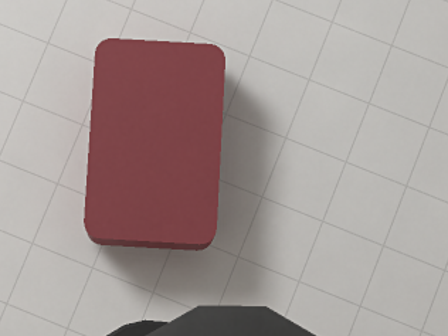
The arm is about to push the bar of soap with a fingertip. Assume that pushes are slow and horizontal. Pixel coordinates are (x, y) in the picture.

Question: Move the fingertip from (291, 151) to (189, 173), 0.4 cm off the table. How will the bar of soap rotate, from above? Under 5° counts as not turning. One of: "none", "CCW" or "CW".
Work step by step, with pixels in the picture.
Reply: In the picture, it goes mostly left.
The center of mass is at (155, 145). Projected to the push's height, it's at (154, 149).
The push's line passes below the center of mass.
Pushing left, below the center of mass, turns it clockwise.
Answer: CW
